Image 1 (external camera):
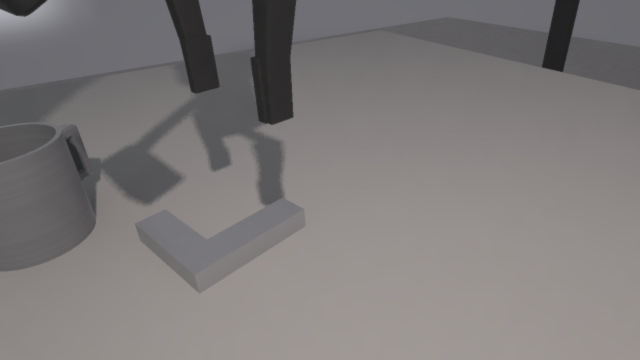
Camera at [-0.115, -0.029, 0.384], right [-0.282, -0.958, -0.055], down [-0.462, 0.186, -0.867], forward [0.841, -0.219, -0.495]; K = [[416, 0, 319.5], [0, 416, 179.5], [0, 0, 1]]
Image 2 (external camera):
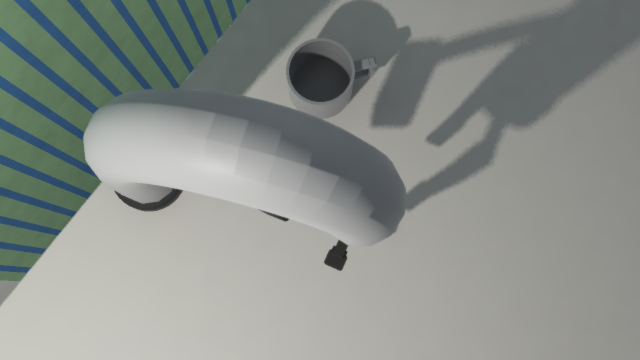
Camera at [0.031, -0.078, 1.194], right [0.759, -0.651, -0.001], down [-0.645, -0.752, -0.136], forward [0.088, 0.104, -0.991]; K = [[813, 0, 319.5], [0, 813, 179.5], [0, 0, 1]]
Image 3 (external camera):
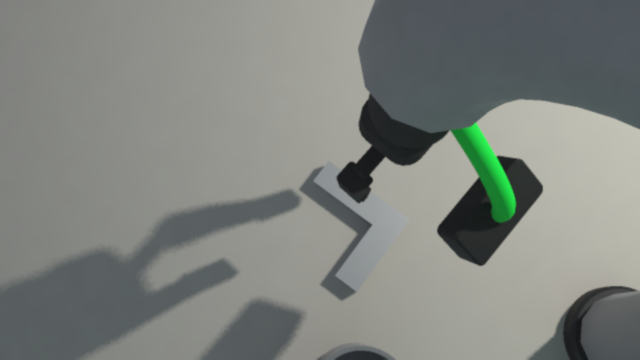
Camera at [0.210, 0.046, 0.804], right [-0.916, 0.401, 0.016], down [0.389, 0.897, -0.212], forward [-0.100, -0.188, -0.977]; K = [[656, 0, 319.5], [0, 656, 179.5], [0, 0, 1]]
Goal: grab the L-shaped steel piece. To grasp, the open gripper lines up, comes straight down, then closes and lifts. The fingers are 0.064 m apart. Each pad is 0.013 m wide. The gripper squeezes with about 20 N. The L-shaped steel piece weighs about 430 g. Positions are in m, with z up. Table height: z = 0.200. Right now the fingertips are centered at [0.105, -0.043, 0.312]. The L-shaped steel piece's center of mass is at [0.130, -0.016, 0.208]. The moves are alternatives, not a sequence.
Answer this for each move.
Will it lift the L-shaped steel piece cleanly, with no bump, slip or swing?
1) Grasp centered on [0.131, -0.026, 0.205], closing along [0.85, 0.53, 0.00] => Yes.
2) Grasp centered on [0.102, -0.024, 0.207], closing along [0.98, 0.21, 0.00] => Yes.
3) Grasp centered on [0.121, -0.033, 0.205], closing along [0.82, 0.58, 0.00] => Yes.
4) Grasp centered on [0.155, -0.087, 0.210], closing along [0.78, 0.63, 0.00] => No.
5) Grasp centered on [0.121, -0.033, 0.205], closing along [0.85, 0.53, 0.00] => Yes.
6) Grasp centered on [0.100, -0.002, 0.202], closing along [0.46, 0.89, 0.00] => No.
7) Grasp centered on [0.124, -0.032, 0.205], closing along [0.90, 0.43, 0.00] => Yes.
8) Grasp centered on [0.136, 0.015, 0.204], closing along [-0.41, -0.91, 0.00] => No.
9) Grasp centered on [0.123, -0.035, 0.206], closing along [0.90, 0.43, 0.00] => Yes.
